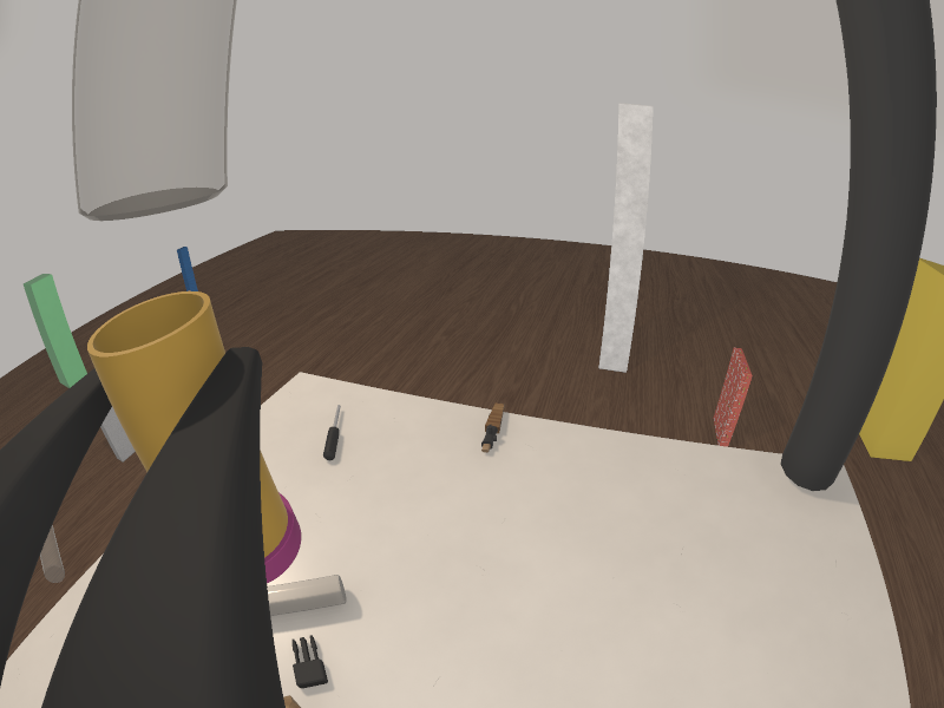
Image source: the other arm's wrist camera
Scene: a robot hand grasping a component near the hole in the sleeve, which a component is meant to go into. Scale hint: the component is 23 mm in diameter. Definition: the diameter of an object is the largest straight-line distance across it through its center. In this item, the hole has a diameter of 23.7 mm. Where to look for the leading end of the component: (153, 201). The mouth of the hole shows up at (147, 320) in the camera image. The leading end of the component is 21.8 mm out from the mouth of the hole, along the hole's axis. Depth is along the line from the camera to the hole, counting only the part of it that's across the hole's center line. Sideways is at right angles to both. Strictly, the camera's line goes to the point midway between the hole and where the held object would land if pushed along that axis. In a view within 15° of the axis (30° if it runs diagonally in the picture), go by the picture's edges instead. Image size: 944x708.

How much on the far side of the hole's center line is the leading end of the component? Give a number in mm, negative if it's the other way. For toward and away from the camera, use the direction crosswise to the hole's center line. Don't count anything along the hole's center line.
-16
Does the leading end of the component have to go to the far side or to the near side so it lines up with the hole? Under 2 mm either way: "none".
far side
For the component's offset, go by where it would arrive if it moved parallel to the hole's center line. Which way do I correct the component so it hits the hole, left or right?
left
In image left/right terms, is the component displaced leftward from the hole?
No
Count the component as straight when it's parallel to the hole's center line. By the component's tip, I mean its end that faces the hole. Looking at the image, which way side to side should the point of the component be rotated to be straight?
Right
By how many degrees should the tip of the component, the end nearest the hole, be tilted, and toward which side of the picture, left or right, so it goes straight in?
6° to the right
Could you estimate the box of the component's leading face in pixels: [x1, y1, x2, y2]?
[87, 187, 220, 220]
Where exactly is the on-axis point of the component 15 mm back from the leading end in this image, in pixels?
(150, 97)
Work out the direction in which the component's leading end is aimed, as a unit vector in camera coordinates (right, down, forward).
[-0.12, 0.86, 0.49]
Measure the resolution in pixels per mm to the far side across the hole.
1.6
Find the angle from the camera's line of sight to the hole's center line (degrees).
72
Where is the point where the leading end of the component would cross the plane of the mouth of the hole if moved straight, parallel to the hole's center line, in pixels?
(188, 336)
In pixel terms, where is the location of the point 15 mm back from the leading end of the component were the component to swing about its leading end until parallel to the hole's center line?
(138, 100)
